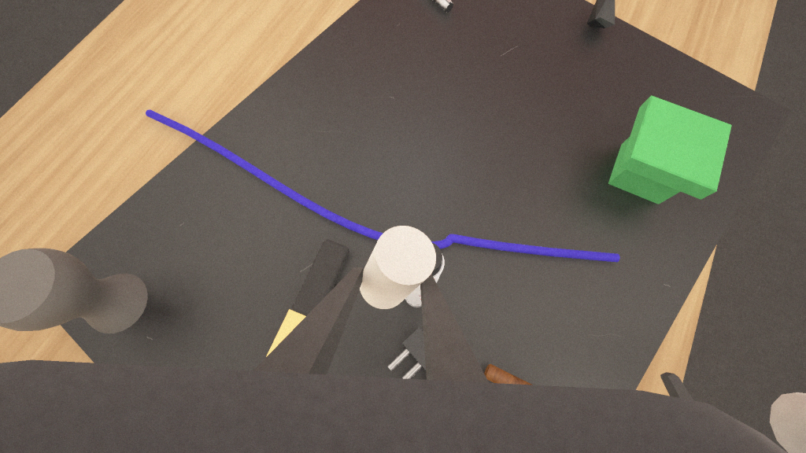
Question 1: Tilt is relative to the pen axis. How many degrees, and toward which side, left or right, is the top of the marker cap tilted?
14.1 degrees, right
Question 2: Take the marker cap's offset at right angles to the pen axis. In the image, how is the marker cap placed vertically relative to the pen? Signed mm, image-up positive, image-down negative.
-14.5 mm
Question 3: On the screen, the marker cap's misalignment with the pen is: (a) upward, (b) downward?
(b) downward
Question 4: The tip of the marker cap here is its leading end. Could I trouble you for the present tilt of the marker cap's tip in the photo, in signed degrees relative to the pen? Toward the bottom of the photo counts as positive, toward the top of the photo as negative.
+5.3°
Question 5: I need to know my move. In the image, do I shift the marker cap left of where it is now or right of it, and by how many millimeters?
Right of it, 18.6 mm
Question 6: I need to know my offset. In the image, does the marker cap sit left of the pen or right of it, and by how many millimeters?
Left of it, 18.6 mm
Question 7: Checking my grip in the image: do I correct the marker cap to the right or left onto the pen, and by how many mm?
Right, 18.6 mm
